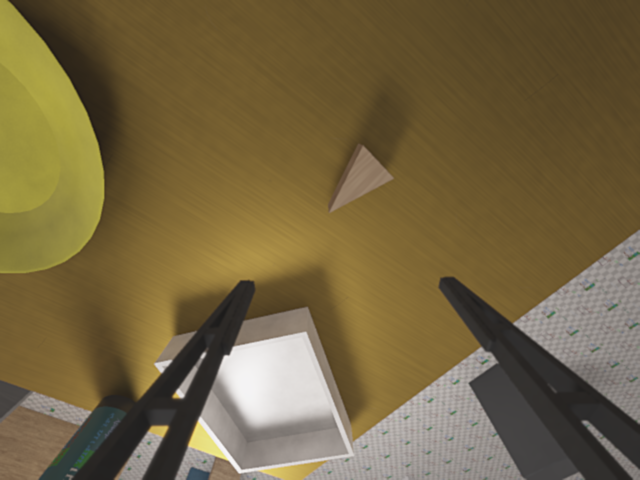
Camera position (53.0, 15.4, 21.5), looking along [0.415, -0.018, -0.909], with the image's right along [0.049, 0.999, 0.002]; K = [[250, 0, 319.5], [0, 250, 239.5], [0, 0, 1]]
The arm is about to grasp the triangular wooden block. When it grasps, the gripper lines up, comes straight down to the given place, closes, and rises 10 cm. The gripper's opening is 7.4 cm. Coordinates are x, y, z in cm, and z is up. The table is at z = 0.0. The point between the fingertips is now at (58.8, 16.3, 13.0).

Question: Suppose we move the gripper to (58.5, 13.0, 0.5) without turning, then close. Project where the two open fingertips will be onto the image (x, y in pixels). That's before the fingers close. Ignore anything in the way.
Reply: (250, 198) and (337, 197)

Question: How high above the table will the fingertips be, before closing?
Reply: 0.5 cm

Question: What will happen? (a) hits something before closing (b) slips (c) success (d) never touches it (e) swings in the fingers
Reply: a

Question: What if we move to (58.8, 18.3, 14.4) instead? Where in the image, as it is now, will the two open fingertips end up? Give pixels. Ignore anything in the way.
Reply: (304, 305) and (515, 302)

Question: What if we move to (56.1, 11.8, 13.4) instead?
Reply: (113, 231) and (325, 228)
